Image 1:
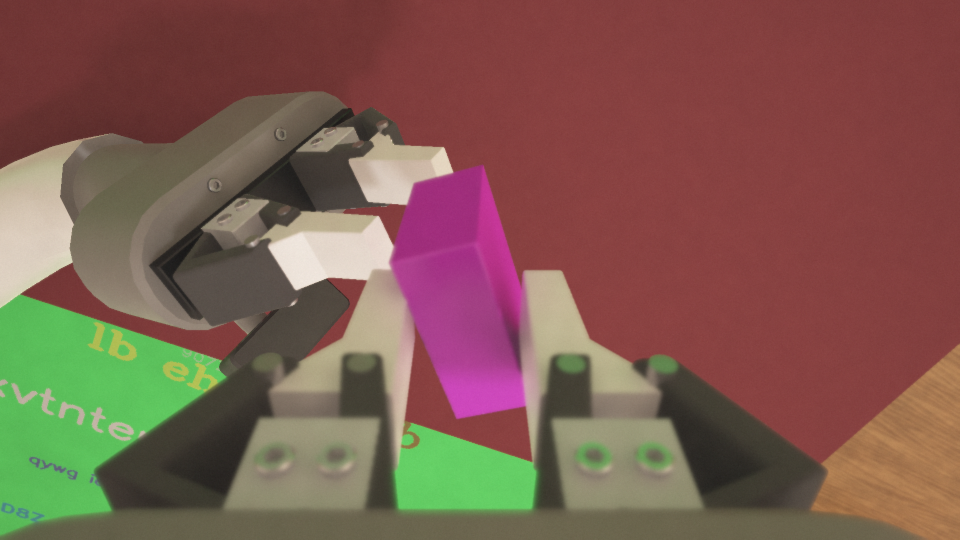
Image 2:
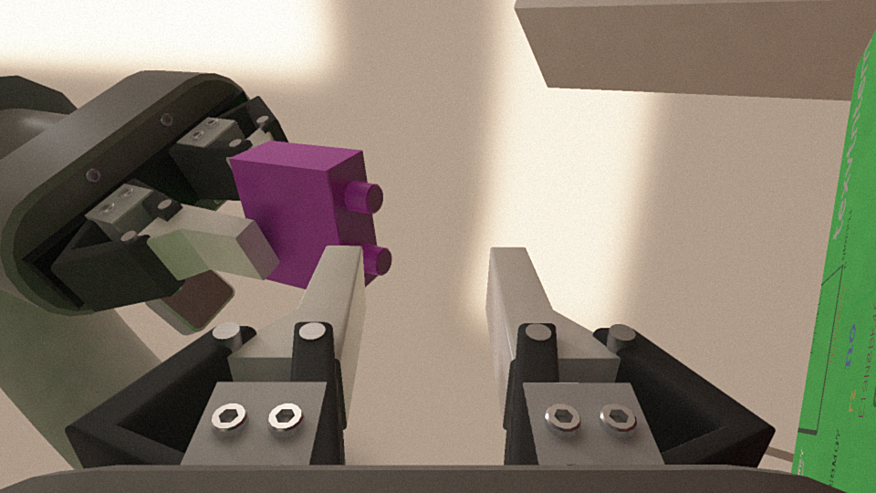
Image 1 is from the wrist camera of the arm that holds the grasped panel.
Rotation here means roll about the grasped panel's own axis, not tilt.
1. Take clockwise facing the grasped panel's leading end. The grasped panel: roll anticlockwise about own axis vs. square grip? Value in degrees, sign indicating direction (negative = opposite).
-17

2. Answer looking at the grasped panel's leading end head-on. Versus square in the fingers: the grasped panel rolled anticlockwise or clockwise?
clockwise

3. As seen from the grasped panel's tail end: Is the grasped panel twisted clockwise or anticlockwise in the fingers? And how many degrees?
anticlockwise, 17 degrees

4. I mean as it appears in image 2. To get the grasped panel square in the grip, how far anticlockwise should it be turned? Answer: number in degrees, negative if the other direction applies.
17
